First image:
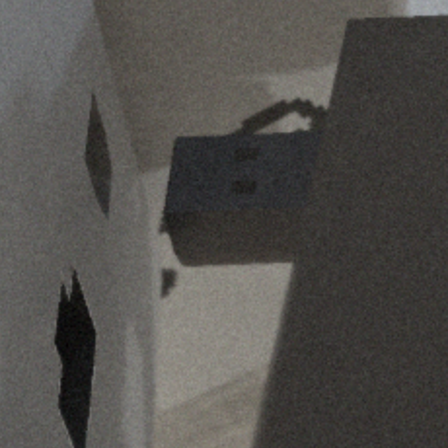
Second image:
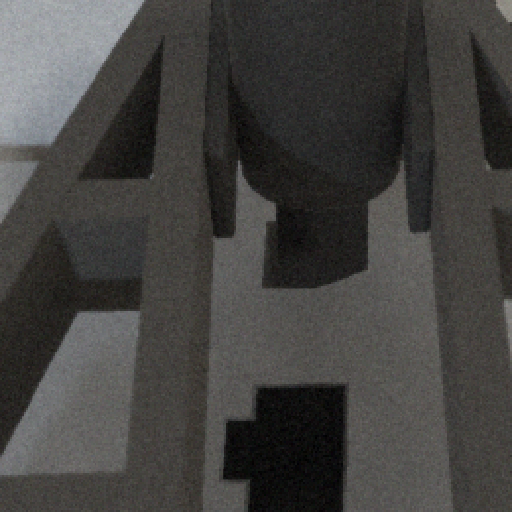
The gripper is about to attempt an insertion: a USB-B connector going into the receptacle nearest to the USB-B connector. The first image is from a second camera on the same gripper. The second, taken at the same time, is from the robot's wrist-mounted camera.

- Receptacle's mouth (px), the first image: (99,159)
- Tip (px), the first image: (176,207)
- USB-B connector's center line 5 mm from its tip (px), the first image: (242,205)
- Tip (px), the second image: (323,246)
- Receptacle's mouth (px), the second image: (306,253)
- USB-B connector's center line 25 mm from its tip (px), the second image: (317,31)
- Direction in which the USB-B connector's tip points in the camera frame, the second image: [-0.01, 0.69, 0.73]
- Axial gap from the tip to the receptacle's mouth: 5.7 mm
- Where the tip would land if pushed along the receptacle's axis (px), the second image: (325,290)
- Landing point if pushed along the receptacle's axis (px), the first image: (100,215)

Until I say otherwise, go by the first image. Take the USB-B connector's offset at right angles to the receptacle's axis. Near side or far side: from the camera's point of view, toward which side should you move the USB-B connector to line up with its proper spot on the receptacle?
Far side

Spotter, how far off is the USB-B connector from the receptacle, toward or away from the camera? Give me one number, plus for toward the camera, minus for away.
+2.1 mm

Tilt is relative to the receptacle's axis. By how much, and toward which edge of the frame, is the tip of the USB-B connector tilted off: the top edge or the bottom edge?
4° toward the top edge

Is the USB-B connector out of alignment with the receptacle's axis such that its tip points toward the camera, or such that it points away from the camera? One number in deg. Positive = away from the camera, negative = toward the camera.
+3

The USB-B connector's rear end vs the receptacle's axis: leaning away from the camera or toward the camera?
Toward

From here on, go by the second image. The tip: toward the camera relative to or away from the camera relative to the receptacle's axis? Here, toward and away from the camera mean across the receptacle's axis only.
Toward

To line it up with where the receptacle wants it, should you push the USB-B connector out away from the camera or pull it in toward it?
Push out
